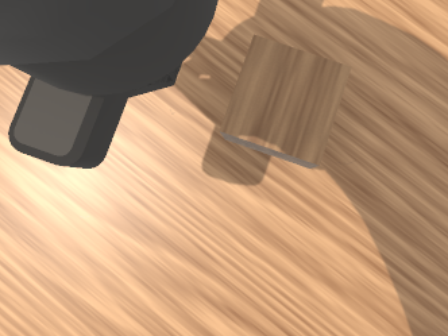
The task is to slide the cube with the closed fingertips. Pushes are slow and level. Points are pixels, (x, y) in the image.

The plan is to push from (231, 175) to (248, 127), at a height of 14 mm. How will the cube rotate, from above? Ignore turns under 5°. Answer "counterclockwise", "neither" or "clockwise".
clockwise

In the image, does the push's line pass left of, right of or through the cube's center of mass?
Left of it

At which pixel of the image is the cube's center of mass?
(283, 105)

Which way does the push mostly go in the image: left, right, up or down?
up
